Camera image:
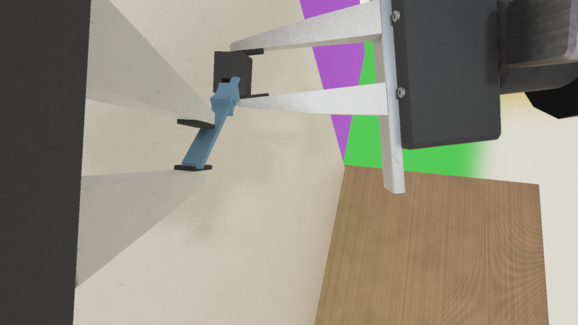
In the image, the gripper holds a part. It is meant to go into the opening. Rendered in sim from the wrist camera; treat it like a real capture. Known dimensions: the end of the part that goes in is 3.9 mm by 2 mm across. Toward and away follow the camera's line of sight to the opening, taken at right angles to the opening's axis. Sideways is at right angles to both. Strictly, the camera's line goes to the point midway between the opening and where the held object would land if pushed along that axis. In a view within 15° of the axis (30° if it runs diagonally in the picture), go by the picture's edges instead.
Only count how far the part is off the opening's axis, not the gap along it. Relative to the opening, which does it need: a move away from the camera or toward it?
away
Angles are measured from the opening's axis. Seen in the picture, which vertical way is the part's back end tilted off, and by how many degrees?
Down, 30°
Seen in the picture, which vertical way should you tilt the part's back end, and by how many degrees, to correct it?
Up, 30°
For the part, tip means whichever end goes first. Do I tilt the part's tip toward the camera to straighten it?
Yes.
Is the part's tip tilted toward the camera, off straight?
No.
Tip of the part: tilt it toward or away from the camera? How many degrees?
Toward, 18°
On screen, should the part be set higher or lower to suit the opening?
lower
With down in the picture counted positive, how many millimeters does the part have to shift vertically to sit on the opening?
3 mm
